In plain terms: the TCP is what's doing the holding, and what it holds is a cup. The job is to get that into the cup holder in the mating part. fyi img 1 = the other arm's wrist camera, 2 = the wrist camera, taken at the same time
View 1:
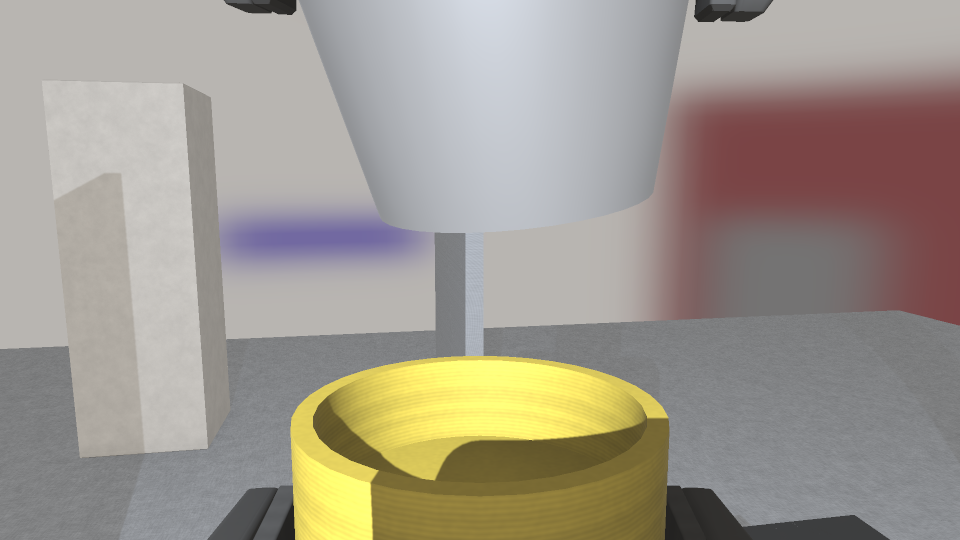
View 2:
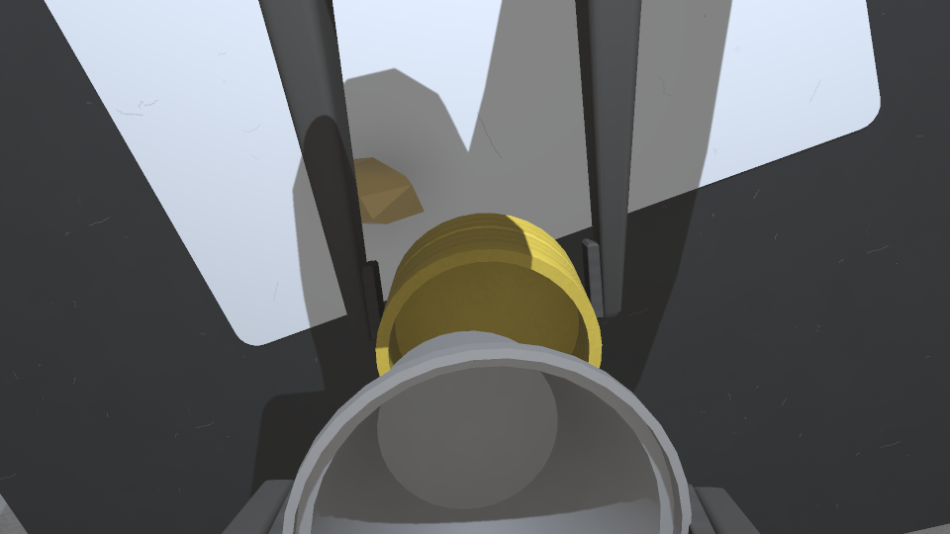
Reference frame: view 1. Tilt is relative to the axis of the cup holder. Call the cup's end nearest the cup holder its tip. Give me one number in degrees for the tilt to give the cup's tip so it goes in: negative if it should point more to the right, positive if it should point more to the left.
+6°
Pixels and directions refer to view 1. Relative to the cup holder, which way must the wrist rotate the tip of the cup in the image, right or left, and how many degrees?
Left, 6 degrees
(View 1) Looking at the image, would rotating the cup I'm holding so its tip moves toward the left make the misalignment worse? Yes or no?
No
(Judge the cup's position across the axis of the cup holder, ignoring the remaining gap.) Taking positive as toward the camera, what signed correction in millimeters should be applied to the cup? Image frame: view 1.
-2.1 mm
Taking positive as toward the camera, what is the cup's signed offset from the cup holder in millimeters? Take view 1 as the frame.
+2.1 mm
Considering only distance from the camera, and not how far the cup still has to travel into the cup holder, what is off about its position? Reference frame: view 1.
It is too close to the camera
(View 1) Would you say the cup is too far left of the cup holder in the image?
No
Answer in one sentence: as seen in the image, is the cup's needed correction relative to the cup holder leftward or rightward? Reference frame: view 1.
Its needed correction is leftward.
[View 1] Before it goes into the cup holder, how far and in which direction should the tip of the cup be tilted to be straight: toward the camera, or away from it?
10° toward the camera
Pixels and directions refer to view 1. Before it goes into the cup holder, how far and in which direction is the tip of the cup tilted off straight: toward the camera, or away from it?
10° away from the camera
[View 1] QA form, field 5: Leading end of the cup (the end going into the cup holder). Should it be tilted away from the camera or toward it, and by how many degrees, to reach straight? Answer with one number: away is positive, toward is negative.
-10°
